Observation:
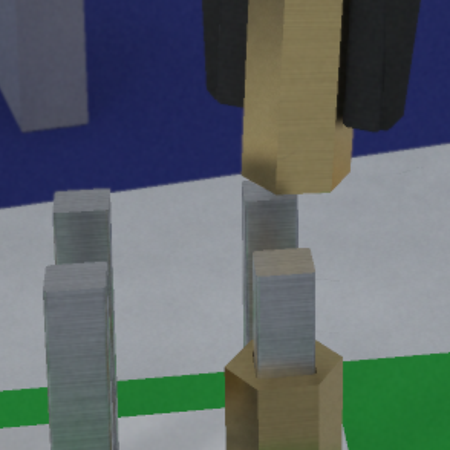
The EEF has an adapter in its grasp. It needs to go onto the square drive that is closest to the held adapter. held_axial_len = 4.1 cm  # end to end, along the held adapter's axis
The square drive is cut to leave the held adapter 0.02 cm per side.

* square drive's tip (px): [269, 189]
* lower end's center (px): [296, 175]
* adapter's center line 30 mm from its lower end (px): [304, 15]
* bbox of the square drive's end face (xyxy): [241, 177, 298, 201]
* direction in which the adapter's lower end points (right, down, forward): [-0.09, 0.96, 0.27]
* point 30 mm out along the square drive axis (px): [268, 31]
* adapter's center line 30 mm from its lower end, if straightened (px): [295, 14]
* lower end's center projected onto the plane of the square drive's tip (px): [296, 196]
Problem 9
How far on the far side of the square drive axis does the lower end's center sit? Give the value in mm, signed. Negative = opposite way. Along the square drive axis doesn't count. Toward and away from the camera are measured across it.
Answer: -3.4
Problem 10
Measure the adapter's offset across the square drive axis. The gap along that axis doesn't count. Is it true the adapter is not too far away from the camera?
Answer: Yes
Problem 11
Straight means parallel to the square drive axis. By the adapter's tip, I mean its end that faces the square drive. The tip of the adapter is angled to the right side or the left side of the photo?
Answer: It is angled to the left side.
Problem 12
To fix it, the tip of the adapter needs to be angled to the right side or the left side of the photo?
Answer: It needs to be angled to the right side.
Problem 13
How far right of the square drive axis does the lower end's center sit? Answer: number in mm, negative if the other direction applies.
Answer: 4.8
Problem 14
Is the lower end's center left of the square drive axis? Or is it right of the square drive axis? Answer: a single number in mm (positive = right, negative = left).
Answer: 4.8
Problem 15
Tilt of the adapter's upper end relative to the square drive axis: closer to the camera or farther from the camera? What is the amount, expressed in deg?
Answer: closer, 1.1°
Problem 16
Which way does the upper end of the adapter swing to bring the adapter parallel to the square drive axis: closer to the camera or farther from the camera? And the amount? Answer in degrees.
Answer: farther, 1.1°
